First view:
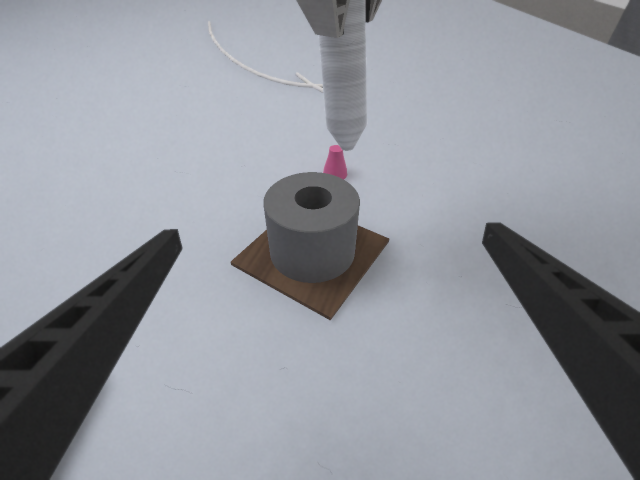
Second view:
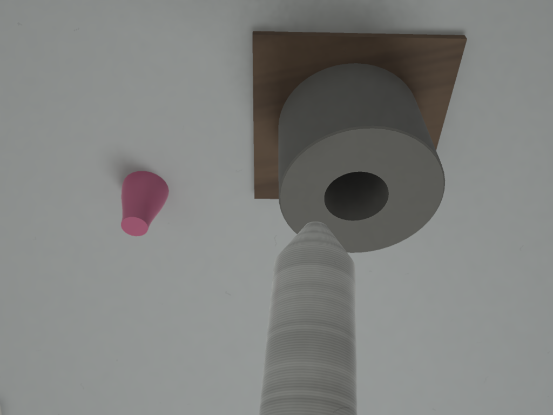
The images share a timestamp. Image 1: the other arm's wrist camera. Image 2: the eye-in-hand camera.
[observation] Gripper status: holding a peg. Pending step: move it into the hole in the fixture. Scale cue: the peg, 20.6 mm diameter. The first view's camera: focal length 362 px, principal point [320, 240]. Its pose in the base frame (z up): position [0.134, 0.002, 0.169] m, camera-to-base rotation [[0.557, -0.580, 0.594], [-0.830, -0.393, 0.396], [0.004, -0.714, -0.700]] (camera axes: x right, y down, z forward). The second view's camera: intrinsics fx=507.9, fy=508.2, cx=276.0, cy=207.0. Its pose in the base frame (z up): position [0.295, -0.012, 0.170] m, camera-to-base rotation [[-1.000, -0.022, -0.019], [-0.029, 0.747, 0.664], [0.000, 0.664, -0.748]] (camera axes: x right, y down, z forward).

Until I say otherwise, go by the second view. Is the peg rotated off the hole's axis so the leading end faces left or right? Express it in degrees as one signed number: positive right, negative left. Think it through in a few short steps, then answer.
Leading end at [316, 228]
30 mm back along its center line: [311, 331]
If it were straight, that would be at [323, 320]
The difference has a component of 14.6 px left
At about 4.35 px/mm, that's 14.6 / 4.35 = 3.4 mm
Its rear end leans asin(3.4 / 30) = 7° that way, so its leading end points right
Answer: 7
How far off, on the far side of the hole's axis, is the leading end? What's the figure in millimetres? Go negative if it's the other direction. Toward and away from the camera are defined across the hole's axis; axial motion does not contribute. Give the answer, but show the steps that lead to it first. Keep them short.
The second view: leading end at [316, 228], hole at [356, 197]
The first view: leading end at [347, 148], hole at [313, 197]
Let g be the gap along the axis, d the offset away from the second view's camera, and s the offset to the right in the second view
s ≈ -12.9 mm
In the second view it looks 6.4 mm out along the axis: 0.66 g + 0.75 d + 0.04 s = 6.4
In the first view it looks 18.2 mm across the axis (right is positive): -0.92 d - 0.39 s = 18.2
Solving: g = 26.7 mm, d = -14.3 mm
Answer: -14.3
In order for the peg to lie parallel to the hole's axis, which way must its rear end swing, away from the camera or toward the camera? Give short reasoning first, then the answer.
Leading end at [316, 228]
30 mm back along its center line: [311, 331]
If it were straight, that would be at [323, 320]
The difference has a component of 11.5 px away from the camera
At about 2.6 px/mm, that's 11.5 / 2.6 = 4.4 mm
Its rear end leans asin(4.4 / 30) = 8° that way, so its leading end points toward the camera
Answer: toward
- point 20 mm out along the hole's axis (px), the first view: [312, 166]
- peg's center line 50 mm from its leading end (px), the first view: [342, 39]
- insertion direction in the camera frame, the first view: [0.00, 0.71, 0.70]
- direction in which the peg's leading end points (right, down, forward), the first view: [0.09, 0.81, 0.57]
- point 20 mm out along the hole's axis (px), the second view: [364, 241]
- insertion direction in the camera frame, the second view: [0.00, -0.66, 0.75]
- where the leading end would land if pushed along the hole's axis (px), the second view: [311, 168]
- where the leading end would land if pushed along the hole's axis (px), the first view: [345, 190]
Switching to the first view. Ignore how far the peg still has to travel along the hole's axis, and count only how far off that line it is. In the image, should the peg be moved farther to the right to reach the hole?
No
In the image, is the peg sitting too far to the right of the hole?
Yes
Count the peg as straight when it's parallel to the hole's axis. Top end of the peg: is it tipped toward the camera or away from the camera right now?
away
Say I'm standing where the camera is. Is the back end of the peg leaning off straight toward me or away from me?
Away
